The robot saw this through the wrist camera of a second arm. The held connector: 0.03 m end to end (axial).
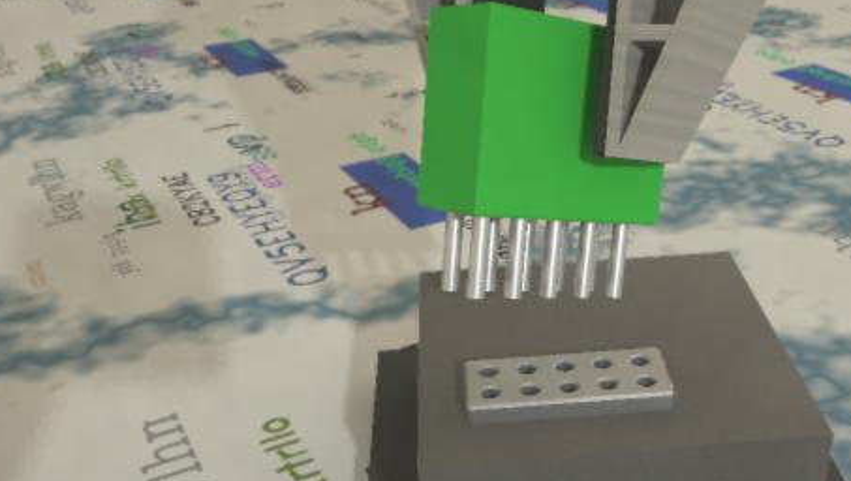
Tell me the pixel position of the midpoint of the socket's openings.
[566, 375]
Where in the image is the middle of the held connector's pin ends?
[534, 293]
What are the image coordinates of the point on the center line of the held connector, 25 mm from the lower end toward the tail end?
[555, 68]
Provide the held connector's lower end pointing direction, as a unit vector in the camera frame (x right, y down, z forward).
[-0.09, 0.96, 0.26]
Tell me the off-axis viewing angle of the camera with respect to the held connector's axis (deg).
82.6°
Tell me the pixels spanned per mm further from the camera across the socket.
4.1
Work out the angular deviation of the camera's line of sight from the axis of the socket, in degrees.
57.4°
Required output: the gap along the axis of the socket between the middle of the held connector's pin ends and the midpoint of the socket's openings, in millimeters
15.5 mm
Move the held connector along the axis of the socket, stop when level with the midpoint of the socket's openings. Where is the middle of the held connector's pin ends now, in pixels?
[538, 402]
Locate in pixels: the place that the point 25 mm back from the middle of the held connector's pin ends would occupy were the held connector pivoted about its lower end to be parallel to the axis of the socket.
[526, 76]
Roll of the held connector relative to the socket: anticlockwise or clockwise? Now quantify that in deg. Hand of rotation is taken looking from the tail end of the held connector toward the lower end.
anticlockwise, 32.0°
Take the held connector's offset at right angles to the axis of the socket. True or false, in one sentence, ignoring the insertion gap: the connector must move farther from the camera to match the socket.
True, it must move farther from the camera.
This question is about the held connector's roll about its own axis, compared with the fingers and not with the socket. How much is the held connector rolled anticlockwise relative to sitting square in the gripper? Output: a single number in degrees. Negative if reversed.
-19.2
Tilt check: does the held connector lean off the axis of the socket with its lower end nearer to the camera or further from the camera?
nearer
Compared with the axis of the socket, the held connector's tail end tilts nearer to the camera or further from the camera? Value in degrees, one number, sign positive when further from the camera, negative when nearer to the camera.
20.5
